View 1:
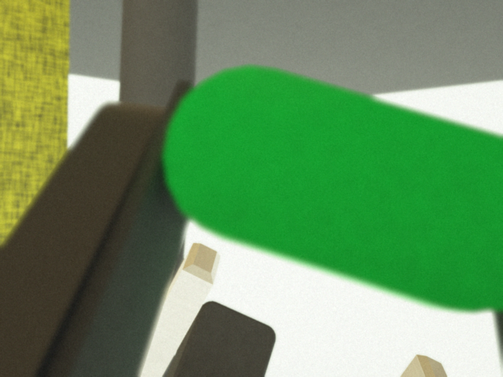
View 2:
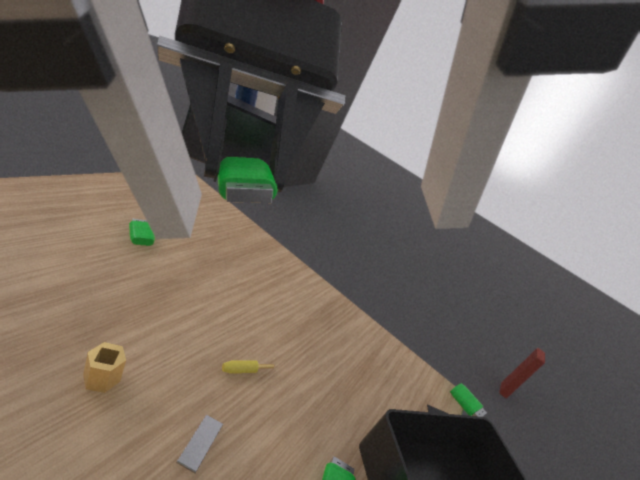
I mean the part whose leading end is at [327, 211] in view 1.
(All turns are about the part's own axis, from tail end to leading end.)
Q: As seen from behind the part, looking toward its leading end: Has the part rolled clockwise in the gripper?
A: Yes
